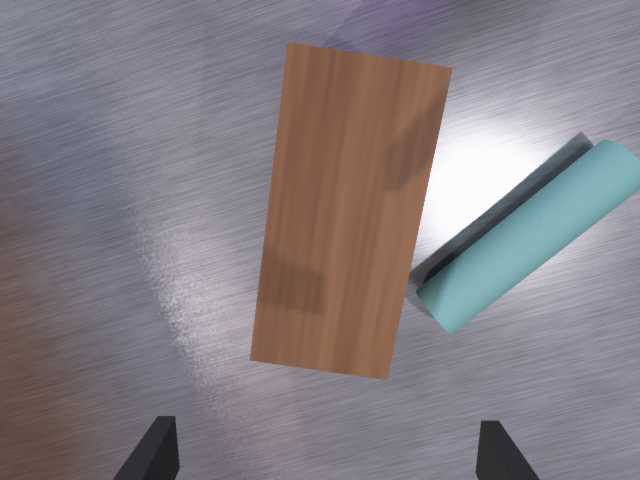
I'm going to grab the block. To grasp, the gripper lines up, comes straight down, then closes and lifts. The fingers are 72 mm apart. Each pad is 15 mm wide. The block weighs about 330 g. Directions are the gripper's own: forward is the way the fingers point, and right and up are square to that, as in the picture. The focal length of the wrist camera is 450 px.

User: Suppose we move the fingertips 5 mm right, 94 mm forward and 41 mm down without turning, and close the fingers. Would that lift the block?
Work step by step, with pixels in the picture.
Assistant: Open fingertips: (260, 379) and (415, 381)
Their height above the table: 58 mm
Way in: clear.
Between the pads: nothing. They close 6 mm to the side of it.
Answer: No

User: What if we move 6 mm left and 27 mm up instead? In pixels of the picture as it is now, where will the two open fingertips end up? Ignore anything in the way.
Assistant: (143, 342) and (463, 345)

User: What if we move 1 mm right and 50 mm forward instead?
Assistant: (227, 344) and (435, 346)

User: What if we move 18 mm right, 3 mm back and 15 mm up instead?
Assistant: (247, 395) and (570, 399)

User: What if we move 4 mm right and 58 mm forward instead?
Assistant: (239, 333) and (436, 335)
